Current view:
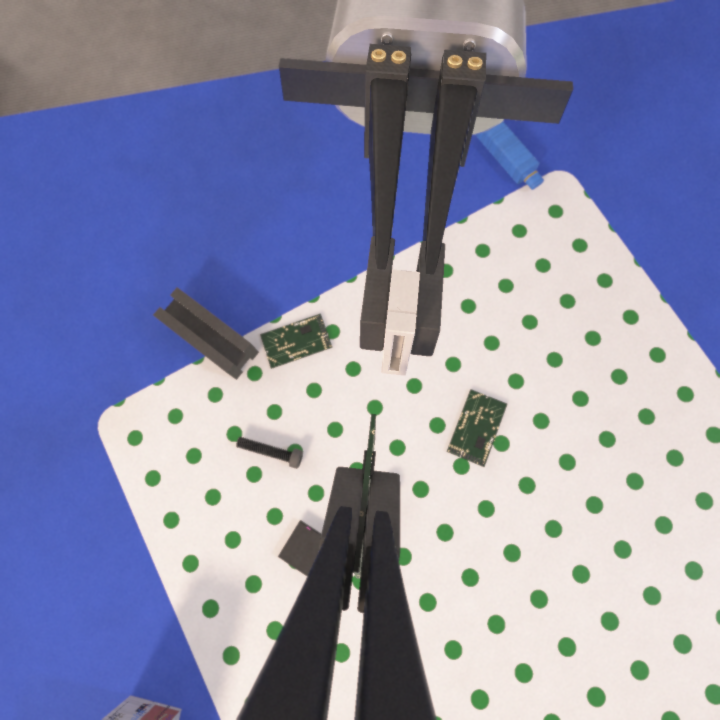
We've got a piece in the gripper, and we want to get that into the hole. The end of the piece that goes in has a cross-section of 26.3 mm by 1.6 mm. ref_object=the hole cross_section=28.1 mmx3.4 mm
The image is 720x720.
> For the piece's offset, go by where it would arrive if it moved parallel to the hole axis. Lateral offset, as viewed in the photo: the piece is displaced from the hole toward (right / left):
Left
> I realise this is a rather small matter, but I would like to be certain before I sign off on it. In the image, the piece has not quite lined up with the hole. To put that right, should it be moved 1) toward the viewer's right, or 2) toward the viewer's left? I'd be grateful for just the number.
1
